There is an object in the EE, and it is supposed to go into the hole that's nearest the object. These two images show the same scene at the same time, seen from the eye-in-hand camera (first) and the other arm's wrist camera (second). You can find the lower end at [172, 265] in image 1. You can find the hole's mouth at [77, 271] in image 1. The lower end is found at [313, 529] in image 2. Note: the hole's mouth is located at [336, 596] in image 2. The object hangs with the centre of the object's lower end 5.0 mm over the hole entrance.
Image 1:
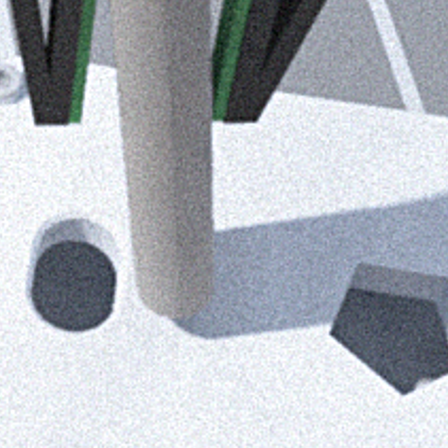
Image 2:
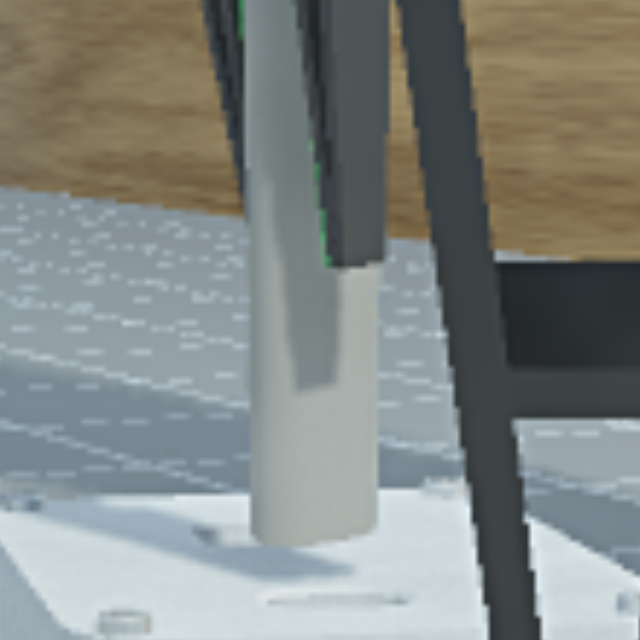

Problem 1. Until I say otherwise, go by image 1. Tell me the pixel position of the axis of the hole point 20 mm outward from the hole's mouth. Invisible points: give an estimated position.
[93, 183]
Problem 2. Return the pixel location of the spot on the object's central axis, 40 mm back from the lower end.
[160, 35]
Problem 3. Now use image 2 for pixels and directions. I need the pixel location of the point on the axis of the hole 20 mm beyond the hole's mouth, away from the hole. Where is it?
[340, 395]
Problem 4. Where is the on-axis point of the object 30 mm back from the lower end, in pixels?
[313, 238]
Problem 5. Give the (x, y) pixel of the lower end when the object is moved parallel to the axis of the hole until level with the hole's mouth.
[313, 577]
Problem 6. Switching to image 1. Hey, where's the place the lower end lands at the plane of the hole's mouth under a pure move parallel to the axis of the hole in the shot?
[166, 286]
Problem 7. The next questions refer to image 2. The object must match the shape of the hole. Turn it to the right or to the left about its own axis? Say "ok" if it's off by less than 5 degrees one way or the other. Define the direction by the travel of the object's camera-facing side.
Left
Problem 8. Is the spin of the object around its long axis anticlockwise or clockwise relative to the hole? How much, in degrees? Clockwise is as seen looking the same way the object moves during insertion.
Anticlockwise, 11 degrees
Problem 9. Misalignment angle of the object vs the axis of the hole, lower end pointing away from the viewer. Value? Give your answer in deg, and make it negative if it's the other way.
10
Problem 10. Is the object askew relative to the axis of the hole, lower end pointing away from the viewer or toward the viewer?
Away
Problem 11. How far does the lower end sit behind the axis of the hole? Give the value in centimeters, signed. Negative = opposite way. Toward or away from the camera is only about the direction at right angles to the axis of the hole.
1.01
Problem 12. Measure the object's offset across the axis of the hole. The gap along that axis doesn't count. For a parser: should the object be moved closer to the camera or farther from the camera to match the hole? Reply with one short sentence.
It should be moved closer to the camera.
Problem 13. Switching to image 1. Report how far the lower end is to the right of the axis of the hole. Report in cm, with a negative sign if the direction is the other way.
1.04
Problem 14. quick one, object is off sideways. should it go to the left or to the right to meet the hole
to the left
